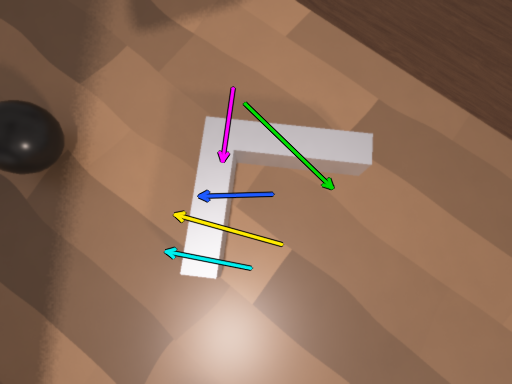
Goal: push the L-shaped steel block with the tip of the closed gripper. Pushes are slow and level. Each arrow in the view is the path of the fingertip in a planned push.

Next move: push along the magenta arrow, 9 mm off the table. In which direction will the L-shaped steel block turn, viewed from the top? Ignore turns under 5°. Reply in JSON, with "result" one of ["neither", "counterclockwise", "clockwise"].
{"result": "counterclockwise"}

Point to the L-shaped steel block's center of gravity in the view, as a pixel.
(255, 174)
